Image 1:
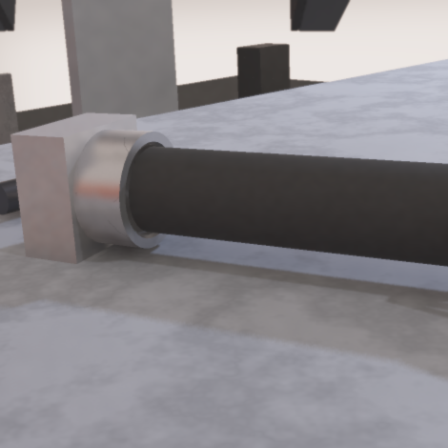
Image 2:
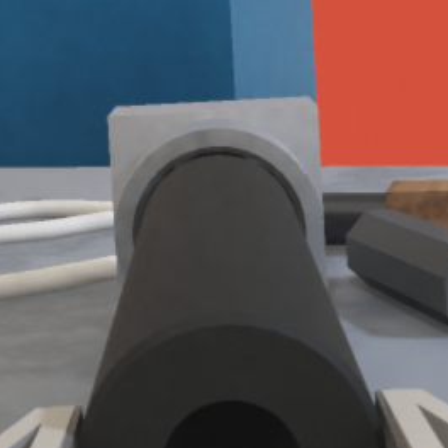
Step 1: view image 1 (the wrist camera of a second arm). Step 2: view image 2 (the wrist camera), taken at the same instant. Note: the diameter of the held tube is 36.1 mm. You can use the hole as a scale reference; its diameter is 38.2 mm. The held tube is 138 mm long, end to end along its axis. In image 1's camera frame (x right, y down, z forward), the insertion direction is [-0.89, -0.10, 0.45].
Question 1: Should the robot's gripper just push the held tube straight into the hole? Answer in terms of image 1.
Yes. It's lined up and straight, so guide it straight in.
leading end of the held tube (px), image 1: (152, 189)
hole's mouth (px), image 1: (152, 190)
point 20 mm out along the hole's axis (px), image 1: (193, 193)
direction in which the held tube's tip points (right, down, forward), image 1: [-0.88, -0.10, 0.46]
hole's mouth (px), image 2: (219, 233)
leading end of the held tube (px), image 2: (219, 232)
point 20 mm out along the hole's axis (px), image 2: (220, 251)
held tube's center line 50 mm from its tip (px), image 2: (222, 284)
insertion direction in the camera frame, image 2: [0.02, -0.02, 1.00]
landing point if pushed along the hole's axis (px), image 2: (219, 231)
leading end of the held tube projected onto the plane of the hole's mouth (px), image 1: (152, 189)
